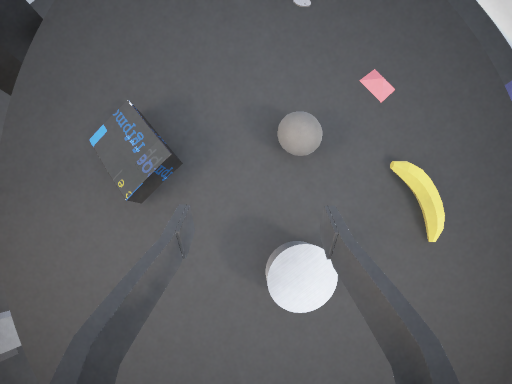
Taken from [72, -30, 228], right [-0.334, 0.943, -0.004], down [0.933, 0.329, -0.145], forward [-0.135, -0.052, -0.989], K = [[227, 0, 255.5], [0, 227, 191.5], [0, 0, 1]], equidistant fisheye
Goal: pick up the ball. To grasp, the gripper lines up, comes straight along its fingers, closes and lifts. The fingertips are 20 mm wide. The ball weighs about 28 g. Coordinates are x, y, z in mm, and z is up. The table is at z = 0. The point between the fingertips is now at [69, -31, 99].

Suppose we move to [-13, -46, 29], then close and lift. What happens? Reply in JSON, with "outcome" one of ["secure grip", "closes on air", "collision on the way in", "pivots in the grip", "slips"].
{"outcome": "collision on the way in"}
